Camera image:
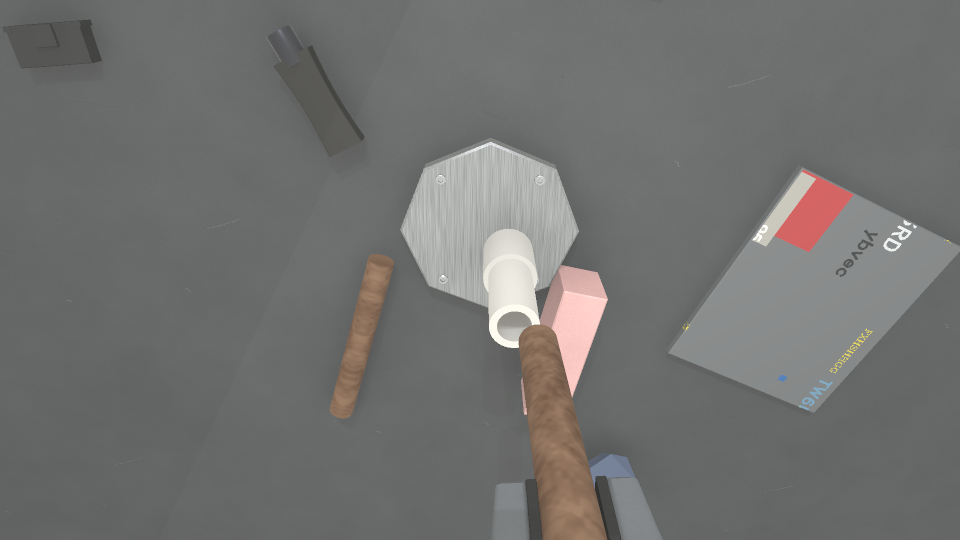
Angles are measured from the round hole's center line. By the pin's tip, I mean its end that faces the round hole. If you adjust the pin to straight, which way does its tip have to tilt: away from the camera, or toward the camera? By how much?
Toward the camera, 5 degrees

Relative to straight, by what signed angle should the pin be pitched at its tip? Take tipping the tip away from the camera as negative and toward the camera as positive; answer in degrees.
+5°

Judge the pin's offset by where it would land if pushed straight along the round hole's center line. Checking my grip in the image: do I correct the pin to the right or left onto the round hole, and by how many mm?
Left, 6.9 mm

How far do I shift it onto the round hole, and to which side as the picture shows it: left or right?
6.9 mm to the left

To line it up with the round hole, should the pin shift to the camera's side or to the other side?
the other side

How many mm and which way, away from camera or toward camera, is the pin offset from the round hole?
8.9 mm toward the camera.

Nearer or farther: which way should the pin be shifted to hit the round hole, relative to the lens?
Farther
